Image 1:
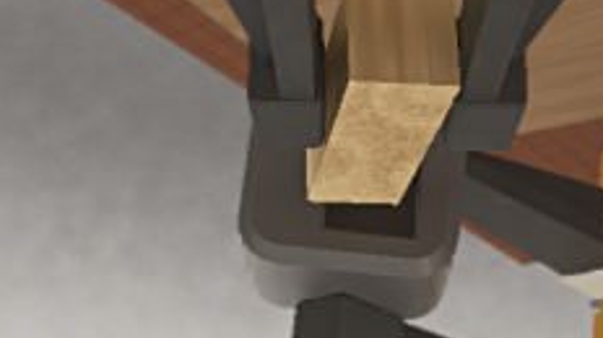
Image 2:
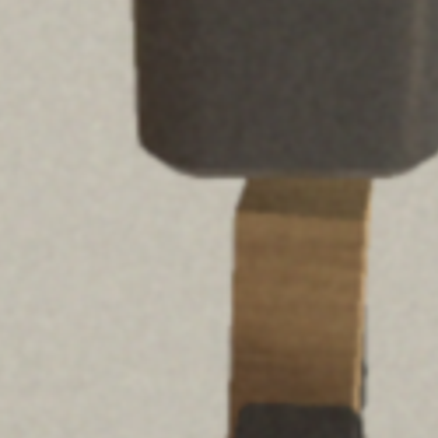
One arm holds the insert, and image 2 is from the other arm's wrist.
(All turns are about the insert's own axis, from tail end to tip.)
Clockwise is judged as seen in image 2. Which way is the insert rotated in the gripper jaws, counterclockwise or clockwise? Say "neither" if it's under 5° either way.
neither
